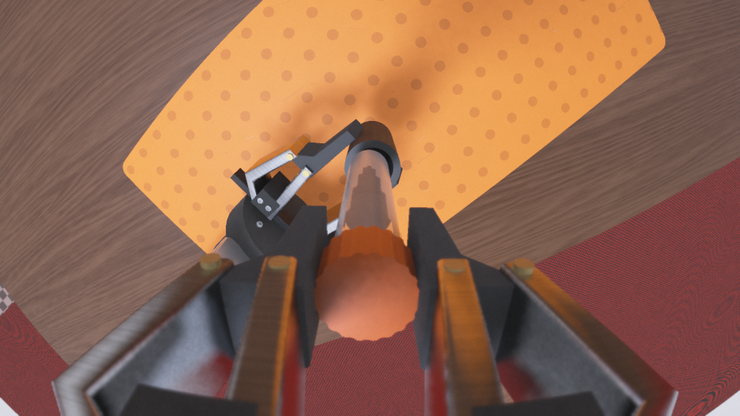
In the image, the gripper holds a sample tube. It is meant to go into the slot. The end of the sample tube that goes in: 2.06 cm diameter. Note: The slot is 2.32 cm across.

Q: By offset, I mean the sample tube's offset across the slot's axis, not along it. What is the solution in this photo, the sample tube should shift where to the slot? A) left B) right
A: B
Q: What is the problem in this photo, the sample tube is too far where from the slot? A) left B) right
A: A
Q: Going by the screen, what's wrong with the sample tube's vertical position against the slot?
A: It's high
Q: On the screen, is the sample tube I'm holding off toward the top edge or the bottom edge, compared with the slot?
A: top
